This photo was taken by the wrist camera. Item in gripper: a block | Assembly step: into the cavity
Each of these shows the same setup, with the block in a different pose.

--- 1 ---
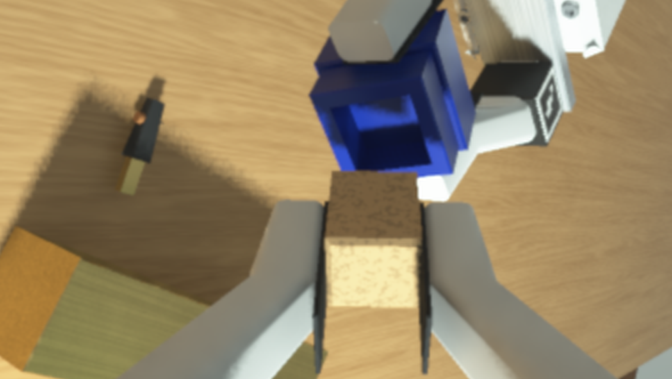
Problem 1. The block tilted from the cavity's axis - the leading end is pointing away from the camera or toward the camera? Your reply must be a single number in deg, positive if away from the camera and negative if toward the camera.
7

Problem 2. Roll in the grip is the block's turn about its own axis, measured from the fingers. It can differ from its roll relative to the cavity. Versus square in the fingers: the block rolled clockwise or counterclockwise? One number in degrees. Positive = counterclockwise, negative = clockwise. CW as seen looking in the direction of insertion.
0

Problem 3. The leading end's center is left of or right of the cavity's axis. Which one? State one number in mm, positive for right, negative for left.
2.8
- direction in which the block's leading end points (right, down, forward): [0.00, -0.59, 0.81]

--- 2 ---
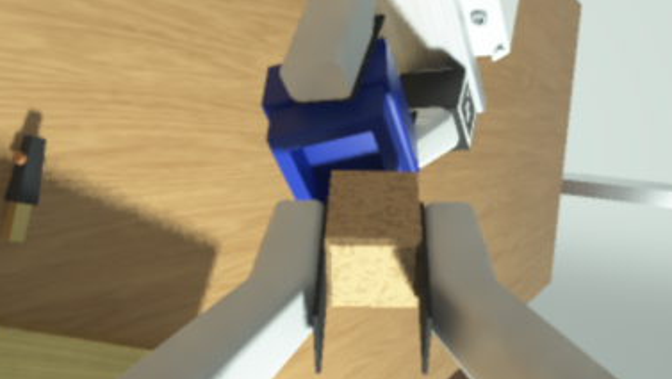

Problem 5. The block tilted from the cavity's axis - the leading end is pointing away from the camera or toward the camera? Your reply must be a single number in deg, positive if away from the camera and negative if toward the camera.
5

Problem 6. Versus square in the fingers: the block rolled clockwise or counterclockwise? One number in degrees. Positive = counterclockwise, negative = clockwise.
0

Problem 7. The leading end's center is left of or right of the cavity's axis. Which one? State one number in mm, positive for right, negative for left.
6.1
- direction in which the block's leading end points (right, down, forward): [0.00, -0.59, 0.81]

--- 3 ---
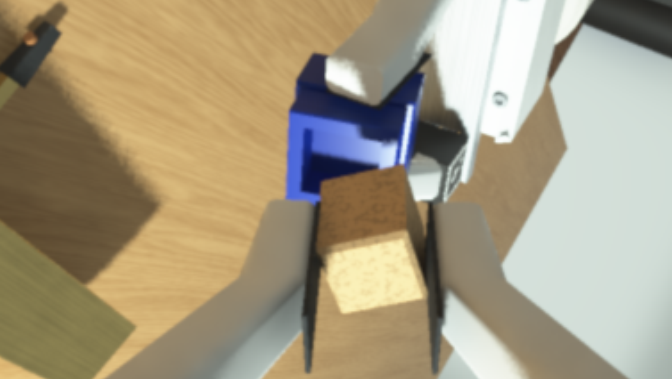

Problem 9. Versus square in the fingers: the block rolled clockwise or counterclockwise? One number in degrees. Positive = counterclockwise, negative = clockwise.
16

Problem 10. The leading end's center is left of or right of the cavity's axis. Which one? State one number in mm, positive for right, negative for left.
8.7
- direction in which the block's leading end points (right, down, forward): [0.00, -0.59, 0.81]
